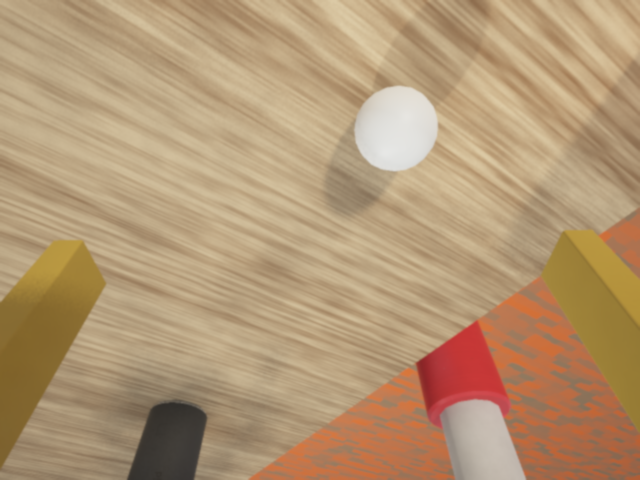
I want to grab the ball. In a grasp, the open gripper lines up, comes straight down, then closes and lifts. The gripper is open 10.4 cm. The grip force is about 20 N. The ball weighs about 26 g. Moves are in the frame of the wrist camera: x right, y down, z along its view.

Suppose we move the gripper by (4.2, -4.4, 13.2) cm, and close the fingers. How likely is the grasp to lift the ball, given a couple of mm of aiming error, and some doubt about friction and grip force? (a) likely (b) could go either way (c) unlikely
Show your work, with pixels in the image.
Open fingertips: (304, 172) and (486, 169)
Their height above the table: 2.6 cm
Way in: clear.
The fingers overlap it by 1.0 cm from their tips.
They only catch its edge, so the first finger pushes it aside.
Answer: c
